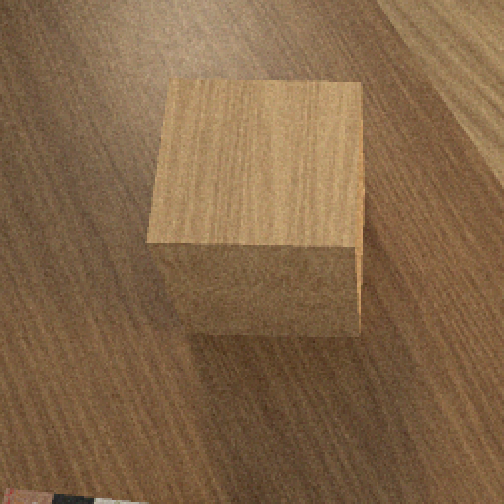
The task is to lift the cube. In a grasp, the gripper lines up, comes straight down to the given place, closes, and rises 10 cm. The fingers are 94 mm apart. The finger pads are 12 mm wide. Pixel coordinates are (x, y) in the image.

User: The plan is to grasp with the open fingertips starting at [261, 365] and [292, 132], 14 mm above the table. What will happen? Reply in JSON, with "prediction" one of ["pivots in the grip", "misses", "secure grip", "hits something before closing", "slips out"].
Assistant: {"prediction": "secure grip"}
